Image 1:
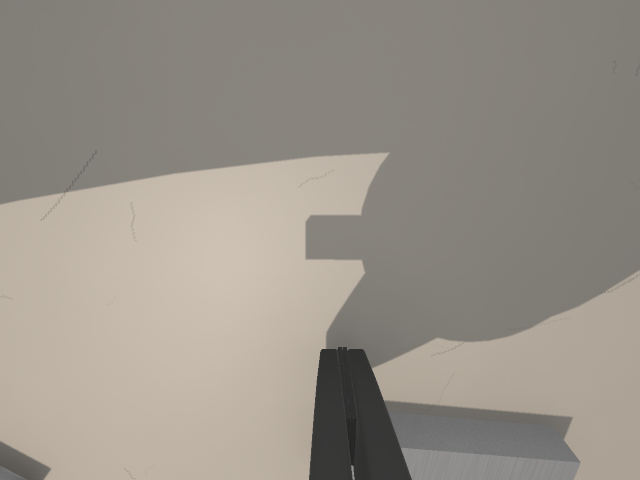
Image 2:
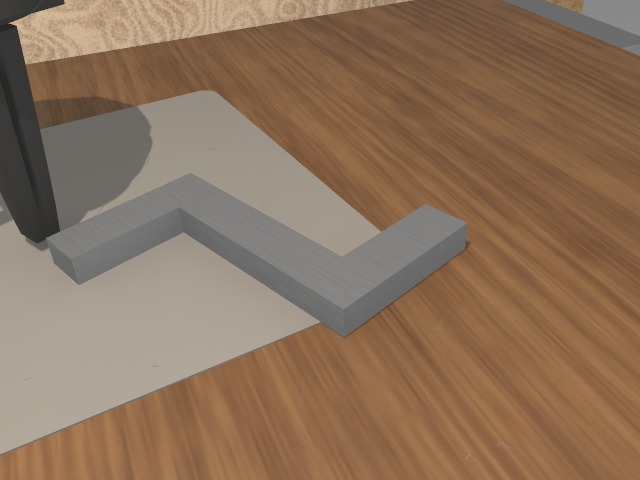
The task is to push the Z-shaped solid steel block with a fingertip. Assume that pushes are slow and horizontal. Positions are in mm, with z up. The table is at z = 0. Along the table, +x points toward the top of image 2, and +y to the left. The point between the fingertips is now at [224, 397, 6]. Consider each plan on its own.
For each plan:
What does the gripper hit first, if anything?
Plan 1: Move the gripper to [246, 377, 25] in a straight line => Nothing
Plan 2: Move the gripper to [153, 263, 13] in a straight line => The Z-shaped solid steel block
